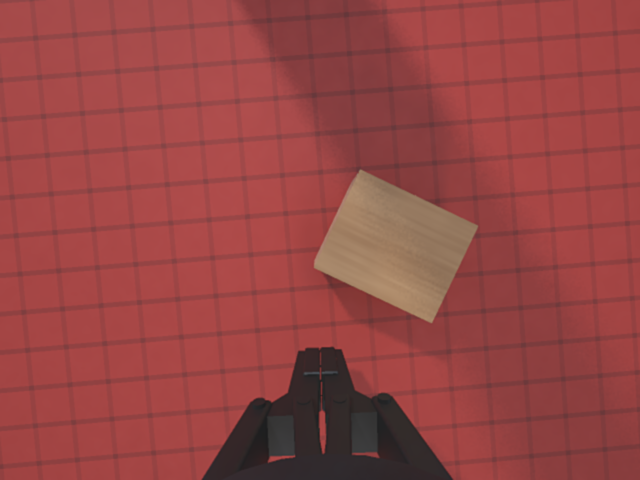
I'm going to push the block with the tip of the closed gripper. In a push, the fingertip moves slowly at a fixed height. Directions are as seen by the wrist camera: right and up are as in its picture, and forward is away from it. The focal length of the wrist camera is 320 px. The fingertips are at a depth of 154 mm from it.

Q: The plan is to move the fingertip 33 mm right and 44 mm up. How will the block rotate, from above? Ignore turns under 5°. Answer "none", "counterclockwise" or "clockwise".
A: counterclockwise

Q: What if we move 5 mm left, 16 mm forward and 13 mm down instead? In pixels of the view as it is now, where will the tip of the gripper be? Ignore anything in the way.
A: (310, 377)

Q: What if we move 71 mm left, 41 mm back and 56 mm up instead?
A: (121, 250)

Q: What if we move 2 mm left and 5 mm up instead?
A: (316, 354)

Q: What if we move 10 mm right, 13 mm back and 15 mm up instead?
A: (343, 341)

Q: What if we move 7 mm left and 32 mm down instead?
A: (306, 429)
